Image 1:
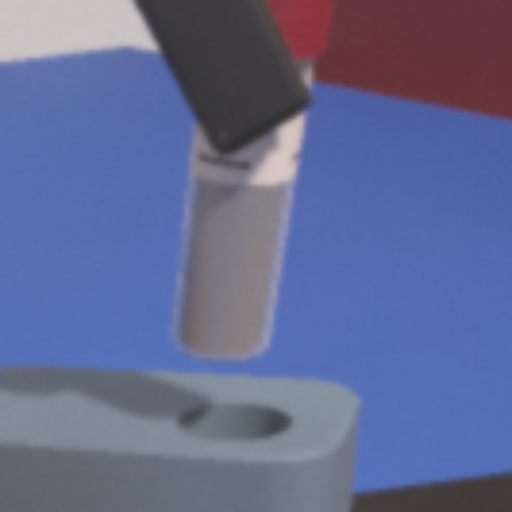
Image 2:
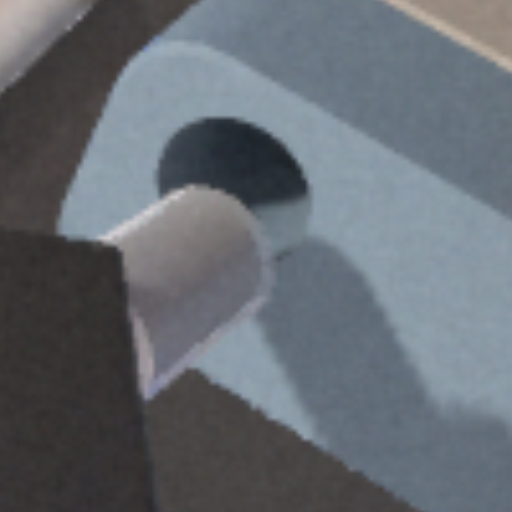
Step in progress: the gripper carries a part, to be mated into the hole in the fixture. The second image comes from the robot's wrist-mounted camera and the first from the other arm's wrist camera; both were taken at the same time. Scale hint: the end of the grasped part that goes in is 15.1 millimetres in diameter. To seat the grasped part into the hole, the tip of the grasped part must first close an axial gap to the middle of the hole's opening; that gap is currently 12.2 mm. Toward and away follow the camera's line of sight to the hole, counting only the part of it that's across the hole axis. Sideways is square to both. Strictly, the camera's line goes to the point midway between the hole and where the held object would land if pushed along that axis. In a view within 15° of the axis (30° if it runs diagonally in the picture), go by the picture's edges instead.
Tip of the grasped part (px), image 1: (218, 346)
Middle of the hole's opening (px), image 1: (233, 421)
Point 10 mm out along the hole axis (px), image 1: (236, 360)
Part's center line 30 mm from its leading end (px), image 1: (244, 151)
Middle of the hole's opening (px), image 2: (232, 192)
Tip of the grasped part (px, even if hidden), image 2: (212, 252)
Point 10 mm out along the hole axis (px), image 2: (197, 232)
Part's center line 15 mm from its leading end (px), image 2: (144, 301)
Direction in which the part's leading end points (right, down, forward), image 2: [0.55, -0.24, 0.80]
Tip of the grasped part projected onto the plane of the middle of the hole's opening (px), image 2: (255, 203)
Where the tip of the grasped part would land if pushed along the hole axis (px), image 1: (215, 421)
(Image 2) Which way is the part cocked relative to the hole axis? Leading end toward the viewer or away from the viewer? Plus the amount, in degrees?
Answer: Away, 3°
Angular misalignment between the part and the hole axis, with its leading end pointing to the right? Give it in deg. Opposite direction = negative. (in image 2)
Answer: 7
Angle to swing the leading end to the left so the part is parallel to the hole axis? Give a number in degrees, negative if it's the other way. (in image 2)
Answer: 7
